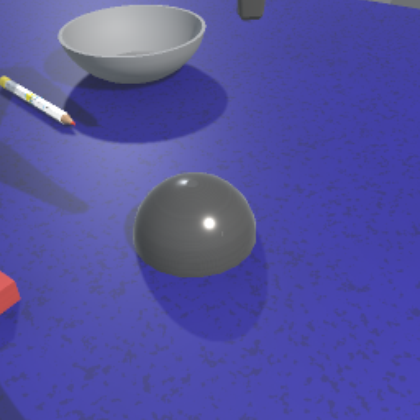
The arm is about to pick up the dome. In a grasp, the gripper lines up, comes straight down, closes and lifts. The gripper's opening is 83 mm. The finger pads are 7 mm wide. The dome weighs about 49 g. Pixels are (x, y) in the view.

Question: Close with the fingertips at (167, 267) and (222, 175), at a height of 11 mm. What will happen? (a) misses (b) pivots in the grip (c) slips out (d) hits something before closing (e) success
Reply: e
